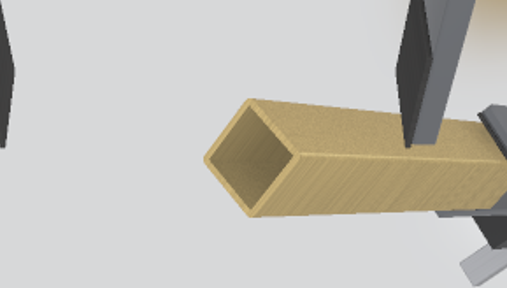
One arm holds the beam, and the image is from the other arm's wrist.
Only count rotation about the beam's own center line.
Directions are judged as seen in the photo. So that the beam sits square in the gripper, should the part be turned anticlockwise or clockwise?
Clockwise
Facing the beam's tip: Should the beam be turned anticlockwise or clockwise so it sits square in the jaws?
Clockwise
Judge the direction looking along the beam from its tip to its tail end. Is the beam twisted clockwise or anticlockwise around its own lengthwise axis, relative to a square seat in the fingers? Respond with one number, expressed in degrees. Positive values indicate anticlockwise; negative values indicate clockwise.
+12
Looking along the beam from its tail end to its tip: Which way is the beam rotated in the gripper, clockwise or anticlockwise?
Clockwise
